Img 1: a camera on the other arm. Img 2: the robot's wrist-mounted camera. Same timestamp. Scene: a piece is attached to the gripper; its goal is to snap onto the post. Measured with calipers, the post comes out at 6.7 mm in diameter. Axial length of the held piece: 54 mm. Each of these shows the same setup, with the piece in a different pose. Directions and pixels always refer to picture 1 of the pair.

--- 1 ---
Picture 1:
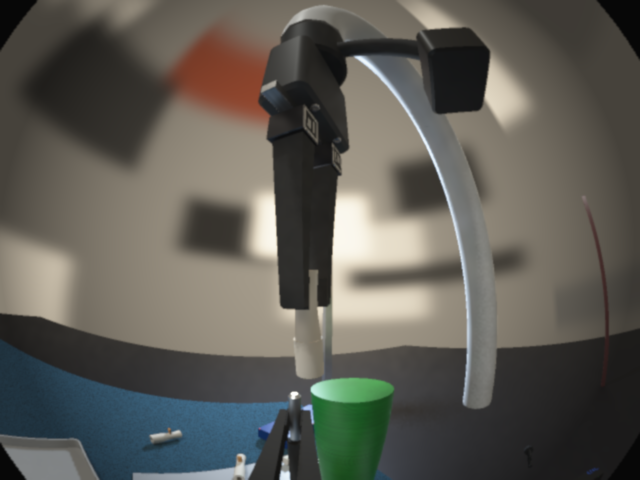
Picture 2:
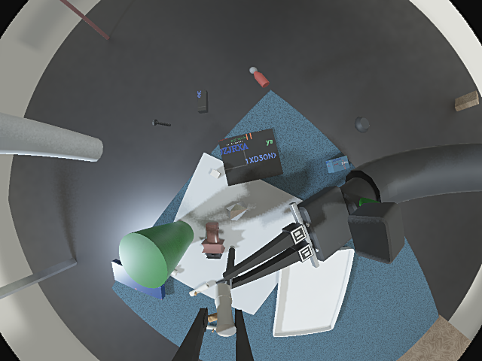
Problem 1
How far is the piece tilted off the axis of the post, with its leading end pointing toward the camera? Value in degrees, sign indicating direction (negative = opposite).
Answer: -6
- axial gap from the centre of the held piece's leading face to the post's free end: 11.8 mm

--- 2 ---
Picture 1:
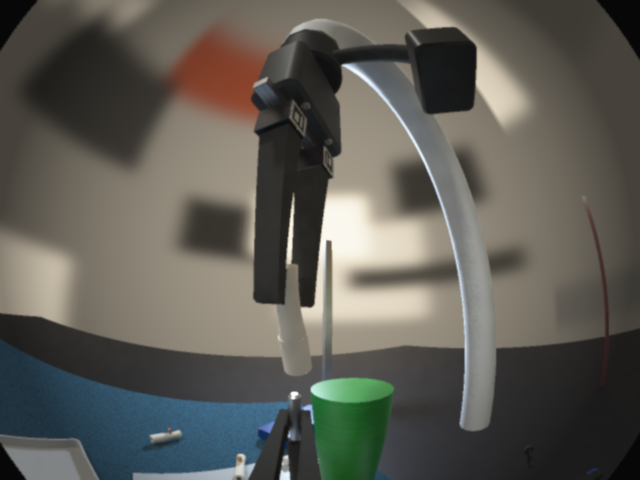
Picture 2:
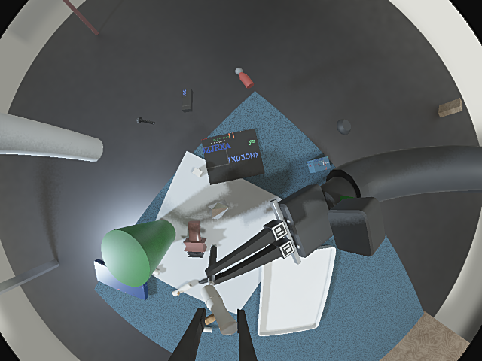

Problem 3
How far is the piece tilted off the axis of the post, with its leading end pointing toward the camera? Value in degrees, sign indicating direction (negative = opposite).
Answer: -16
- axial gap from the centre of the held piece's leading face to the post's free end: 14.6 mm

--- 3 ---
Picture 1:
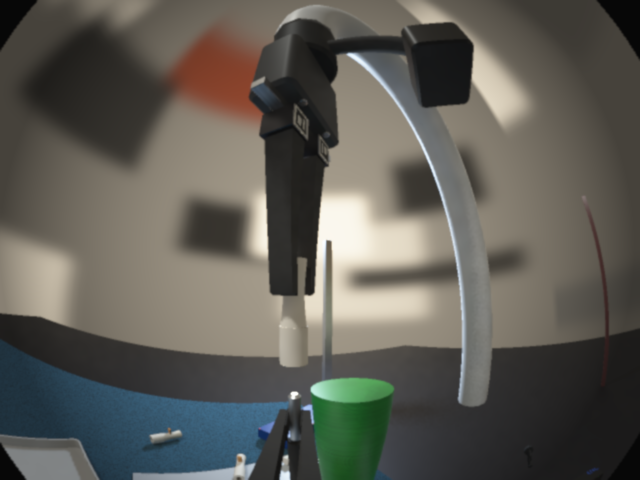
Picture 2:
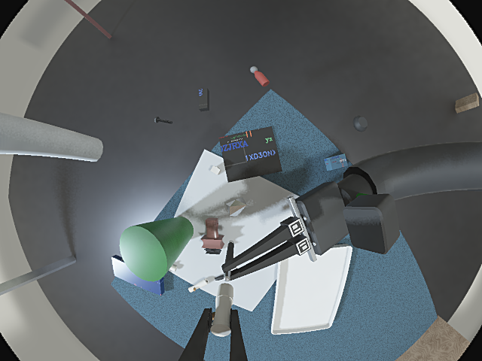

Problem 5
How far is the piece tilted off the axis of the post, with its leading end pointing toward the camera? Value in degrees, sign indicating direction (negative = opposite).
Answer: 0
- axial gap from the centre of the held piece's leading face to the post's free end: 17.6 mm

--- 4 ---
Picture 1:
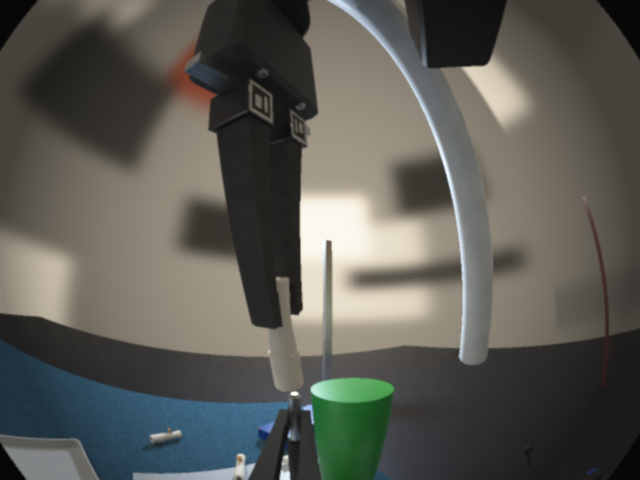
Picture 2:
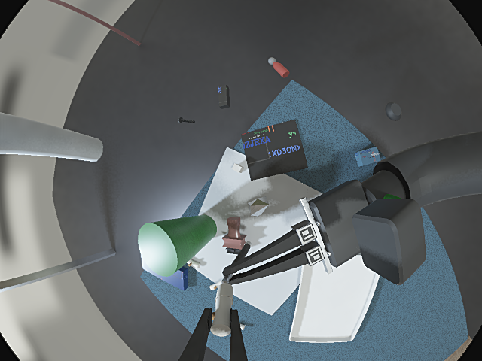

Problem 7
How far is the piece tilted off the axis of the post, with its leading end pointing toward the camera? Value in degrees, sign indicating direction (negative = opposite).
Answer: -13
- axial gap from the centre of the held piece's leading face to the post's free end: 7.7 mm
